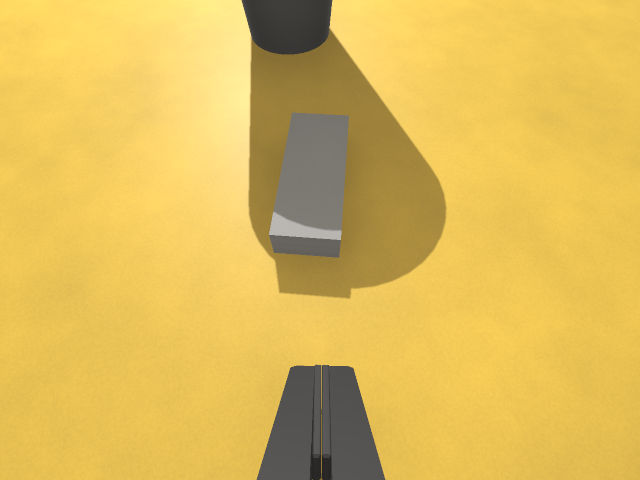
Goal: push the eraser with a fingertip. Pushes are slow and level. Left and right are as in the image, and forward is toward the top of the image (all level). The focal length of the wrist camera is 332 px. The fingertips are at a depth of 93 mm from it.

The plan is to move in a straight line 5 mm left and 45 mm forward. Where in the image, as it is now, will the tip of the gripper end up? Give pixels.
[307, 236]

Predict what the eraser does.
It slides along with almost no turn.
